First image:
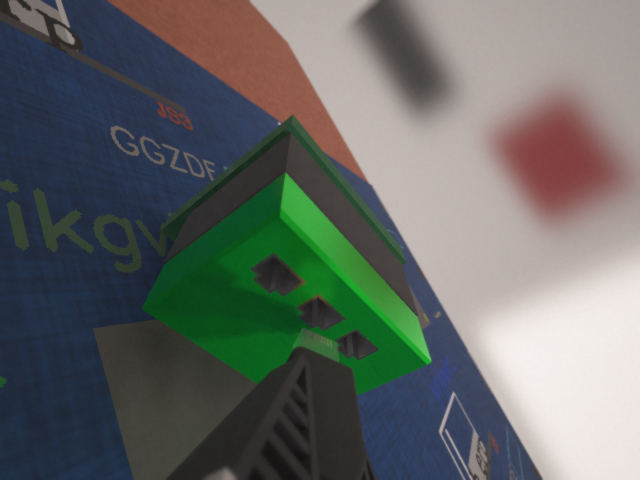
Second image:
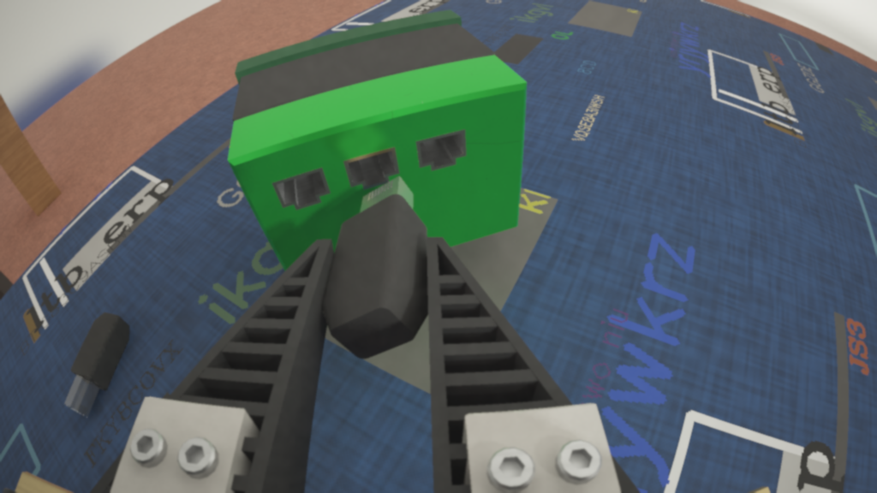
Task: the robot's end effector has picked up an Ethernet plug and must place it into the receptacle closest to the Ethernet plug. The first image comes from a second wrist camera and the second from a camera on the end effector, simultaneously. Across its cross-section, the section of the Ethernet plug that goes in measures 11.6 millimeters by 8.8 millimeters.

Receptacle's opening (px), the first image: x=321, y=313
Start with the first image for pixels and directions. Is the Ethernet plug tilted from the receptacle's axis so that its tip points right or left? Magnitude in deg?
0.5° right
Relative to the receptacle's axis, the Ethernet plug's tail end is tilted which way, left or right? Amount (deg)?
0.5° left
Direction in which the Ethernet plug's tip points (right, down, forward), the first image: [-0.01, -0.29, 0.96]
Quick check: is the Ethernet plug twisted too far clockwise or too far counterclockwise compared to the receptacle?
counterclockwise
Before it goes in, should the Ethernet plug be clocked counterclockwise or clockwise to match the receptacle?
clockwise
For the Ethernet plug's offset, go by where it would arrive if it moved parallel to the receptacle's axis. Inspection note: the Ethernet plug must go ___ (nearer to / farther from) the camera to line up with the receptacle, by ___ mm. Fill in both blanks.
Nearer to, 4.0 mm
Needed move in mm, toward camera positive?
4.0 mm
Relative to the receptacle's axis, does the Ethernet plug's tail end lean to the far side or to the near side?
Near side
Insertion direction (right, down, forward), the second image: [-0.32, -0.70, 0.64]
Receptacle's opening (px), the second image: x=372, y=167
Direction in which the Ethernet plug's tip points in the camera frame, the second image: [-0.04, -0.61, 0.79]
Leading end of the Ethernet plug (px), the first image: x=315, y=343
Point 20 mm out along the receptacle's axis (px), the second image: x=388, y=214
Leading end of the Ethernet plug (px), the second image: x=388, y=195
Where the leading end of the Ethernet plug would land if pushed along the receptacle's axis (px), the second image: x=381, y=176
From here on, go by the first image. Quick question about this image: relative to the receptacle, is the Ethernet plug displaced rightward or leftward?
It's displaced leftward.
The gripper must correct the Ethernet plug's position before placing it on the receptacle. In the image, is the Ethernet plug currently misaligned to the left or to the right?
To the left
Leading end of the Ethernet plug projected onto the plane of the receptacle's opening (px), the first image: x=315, y=322
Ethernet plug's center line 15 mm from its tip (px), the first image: x=314, y=375
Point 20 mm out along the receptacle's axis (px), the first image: x=323, y=368
